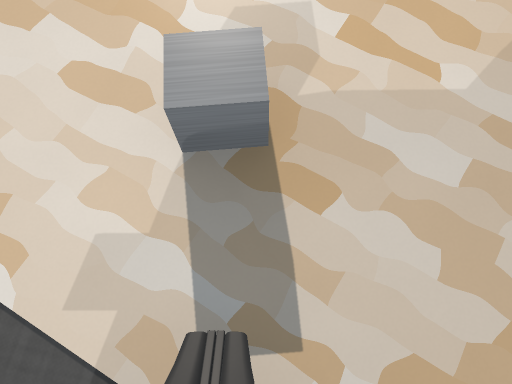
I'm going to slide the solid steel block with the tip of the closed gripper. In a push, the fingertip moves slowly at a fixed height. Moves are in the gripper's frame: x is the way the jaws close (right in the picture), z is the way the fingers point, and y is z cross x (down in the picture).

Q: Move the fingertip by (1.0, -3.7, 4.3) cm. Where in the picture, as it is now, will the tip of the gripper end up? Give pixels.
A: (263, 105)

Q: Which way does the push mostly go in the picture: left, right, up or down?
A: up

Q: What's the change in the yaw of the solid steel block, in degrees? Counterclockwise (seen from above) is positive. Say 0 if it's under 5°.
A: 21

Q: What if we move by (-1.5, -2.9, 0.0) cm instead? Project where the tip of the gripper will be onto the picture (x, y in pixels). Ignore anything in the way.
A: (124, 229)

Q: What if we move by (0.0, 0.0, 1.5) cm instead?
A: (223, 292)
